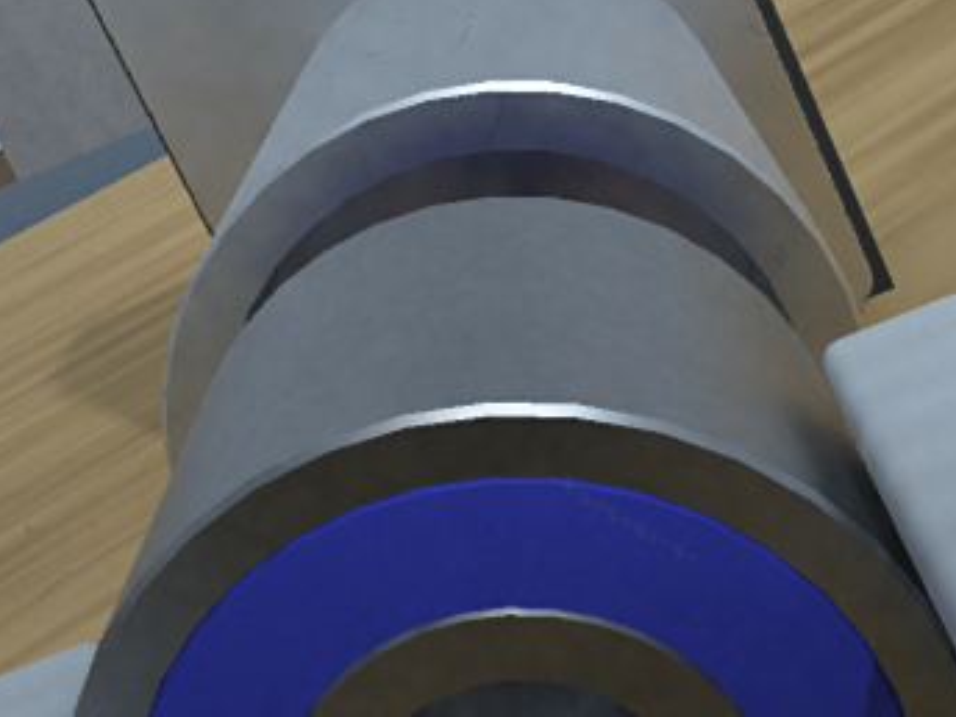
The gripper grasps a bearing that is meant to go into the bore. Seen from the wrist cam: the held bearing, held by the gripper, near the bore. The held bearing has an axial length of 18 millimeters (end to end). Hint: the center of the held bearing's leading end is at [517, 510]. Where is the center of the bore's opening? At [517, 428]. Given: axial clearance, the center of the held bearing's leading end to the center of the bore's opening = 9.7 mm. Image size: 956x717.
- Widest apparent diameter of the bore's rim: 585 px
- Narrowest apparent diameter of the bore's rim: 533 px
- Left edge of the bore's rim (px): [226, 434]
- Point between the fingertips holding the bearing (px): [508, 610]
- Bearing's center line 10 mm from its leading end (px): [521, 660]
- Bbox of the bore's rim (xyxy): [226, 150, 811, 686]
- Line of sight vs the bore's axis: 35°
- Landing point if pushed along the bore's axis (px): [514, 404]
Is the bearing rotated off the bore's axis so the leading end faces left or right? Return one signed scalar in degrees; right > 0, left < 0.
0
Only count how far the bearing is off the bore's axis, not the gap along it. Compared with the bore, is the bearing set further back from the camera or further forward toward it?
Further forward
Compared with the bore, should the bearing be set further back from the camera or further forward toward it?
Further back
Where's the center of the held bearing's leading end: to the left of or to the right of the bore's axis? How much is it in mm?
Left, 0.1 mm
